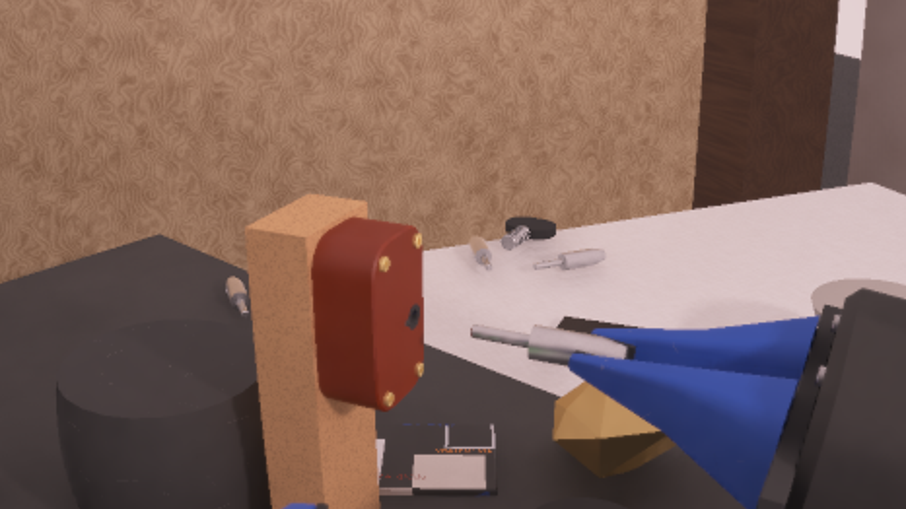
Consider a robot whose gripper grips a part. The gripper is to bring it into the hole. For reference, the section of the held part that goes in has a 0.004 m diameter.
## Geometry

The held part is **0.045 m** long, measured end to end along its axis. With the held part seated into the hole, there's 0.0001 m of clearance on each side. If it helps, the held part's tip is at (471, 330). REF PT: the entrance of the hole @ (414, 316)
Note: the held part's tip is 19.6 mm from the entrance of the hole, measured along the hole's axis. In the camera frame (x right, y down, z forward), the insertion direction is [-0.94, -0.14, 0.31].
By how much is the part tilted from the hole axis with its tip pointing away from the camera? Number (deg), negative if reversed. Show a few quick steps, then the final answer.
If it were straight, the part would be seen about 69° from end-on
It's seen about 75° from end-on
Its back end leans 75 - 69 = 6° away from the camera, so its tip points towards the camera
Final answer: -6
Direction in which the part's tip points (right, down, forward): [-0.96, -0.16, 0.21]
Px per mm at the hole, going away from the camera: 1.4
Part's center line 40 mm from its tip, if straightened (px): (605, 354)
